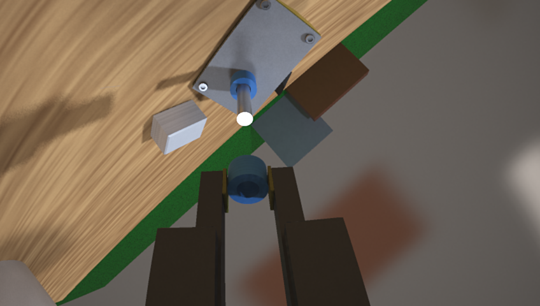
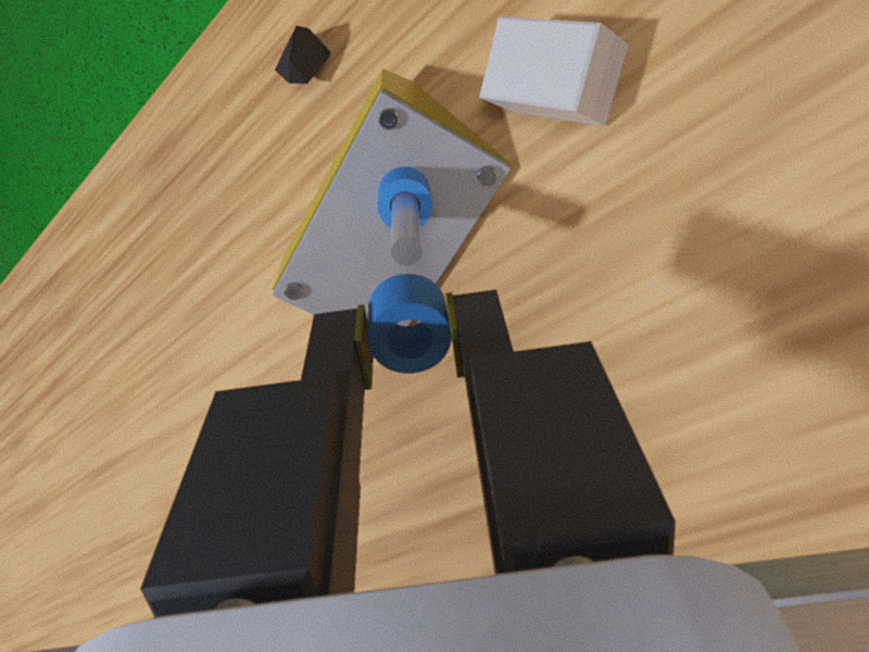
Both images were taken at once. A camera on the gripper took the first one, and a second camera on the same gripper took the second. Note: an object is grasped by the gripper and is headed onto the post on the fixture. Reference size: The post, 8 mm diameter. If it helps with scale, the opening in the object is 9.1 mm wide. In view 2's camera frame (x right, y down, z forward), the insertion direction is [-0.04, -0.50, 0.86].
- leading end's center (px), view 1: (247, 169)
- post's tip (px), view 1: (244, 119)
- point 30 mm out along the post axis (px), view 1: (246, 156)
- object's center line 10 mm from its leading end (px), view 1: (247, 185)
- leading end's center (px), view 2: (407, 307)
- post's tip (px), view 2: (406, 251)
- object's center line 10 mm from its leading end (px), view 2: (409, 333)
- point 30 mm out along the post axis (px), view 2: (408, 307)
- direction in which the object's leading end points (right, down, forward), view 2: [-0.07, -0.54, 0.84]
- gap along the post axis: 36 mm
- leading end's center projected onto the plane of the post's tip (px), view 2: (405, 240)
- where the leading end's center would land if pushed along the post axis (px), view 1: (244, 123)
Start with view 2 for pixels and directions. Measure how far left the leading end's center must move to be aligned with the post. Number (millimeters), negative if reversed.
0
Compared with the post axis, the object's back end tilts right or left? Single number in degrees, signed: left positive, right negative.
-1
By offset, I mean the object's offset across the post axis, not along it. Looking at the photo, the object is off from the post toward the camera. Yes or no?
Yes
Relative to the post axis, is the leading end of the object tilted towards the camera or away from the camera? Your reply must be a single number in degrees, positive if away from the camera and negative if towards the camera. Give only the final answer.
-2
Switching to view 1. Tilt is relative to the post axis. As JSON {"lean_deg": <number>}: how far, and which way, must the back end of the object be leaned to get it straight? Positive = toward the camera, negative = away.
{"lean_deg": -2}
